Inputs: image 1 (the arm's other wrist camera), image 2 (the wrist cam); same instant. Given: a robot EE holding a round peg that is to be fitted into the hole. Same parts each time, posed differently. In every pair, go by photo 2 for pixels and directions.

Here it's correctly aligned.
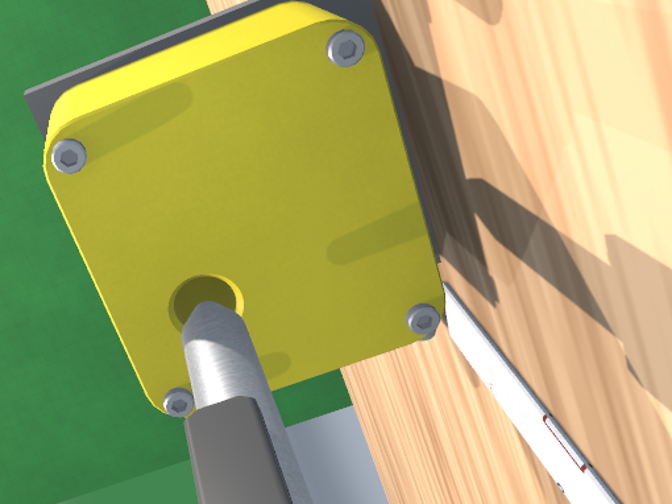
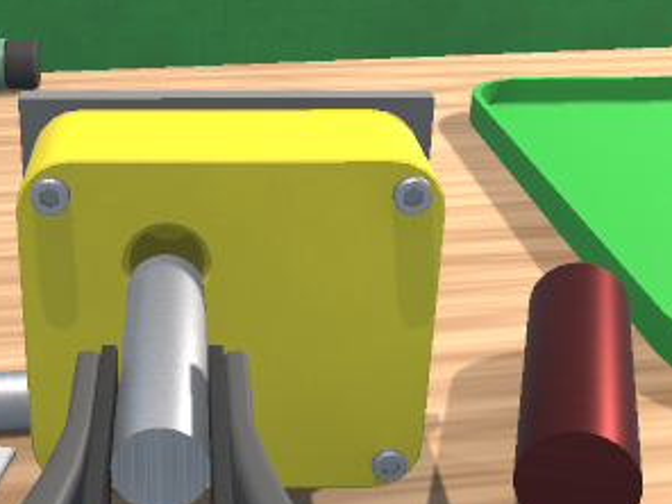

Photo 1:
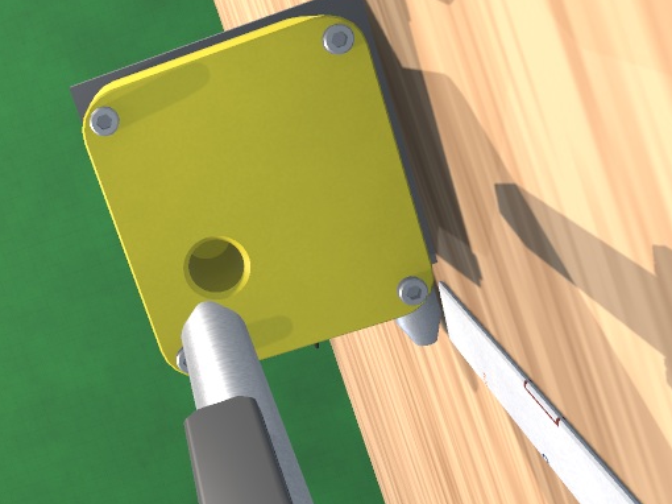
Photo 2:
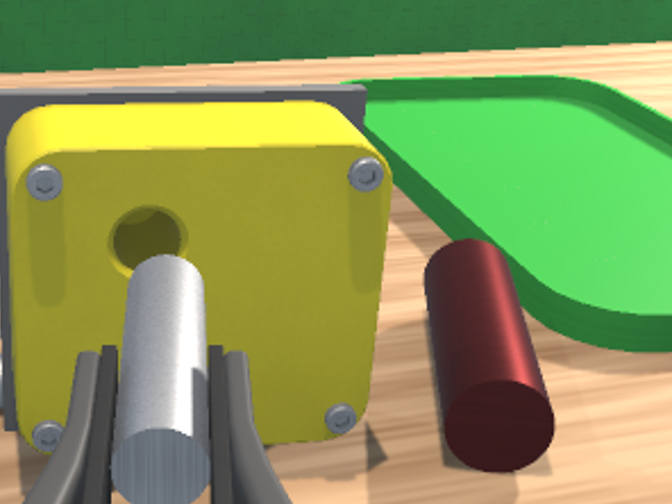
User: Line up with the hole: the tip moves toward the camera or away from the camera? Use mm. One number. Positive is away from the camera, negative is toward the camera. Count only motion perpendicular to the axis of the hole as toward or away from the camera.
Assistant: 4
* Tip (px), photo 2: (166, 270)
